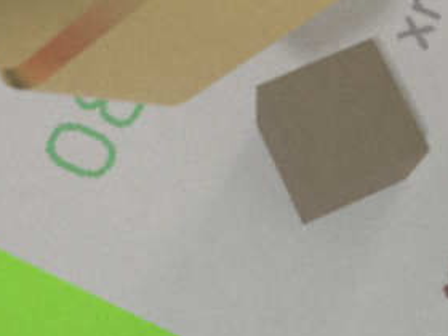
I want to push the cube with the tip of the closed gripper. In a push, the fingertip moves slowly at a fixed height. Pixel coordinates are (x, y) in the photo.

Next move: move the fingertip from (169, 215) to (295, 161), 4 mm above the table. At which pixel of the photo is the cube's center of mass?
(335, 136)

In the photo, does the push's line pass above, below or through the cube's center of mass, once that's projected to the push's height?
Through it

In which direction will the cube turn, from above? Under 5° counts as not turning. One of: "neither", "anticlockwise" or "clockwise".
neither
